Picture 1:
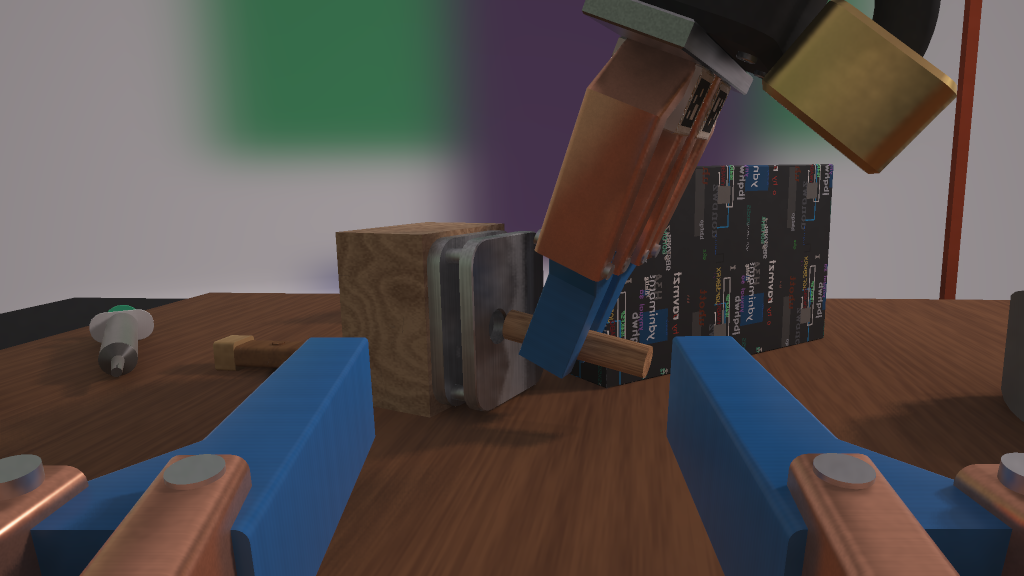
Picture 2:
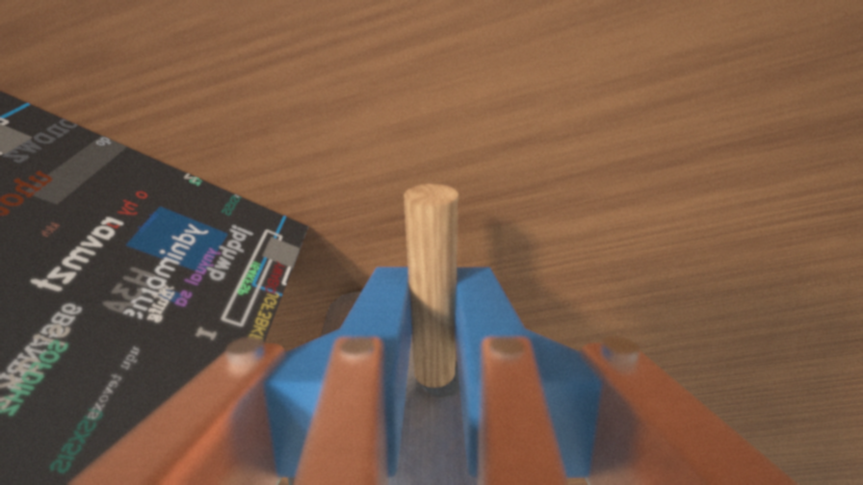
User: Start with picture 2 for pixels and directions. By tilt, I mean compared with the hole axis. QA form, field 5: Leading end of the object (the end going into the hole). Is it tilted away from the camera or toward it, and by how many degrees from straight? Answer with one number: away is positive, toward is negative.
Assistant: -10°
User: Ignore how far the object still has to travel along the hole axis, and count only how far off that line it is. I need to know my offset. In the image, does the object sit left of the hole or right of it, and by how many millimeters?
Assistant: Left of it, 2.0 mm
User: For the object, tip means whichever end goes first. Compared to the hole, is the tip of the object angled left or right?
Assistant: Right.
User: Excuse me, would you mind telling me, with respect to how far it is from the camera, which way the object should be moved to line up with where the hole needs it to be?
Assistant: Farther from the camera
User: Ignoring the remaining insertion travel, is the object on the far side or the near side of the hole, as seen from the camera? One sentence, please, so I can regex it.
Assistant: It is on the near side.
